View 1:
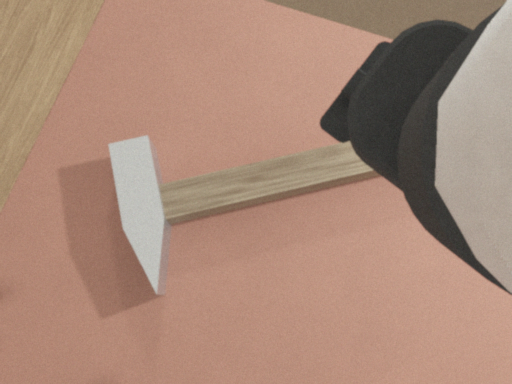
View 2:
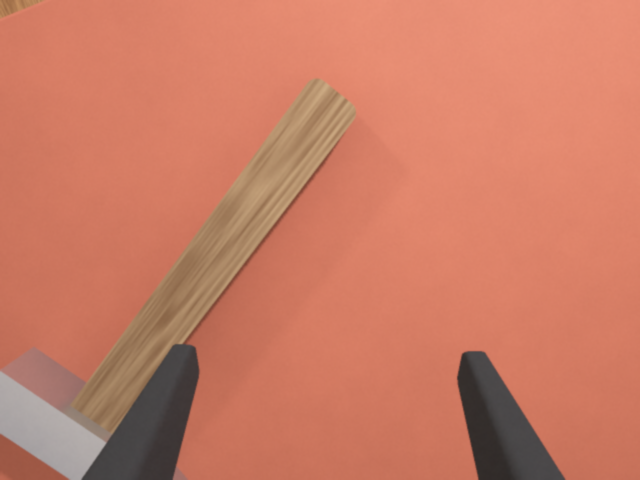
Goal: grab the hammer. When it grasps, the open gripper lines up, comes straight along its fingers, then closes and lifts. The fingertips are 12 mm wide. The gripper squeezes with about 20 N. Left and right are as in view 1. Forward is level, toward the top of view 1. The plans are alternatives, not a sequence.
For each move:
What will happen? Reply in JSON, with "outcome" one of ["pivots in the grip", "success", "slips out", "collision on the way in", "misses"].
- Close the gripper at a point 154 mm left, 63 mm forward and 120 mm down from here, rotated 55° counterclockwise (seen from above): {"outcome": "collision on the way in"}
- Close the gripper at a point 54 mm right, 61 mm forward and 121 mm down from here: {"outcome": "slips out"}
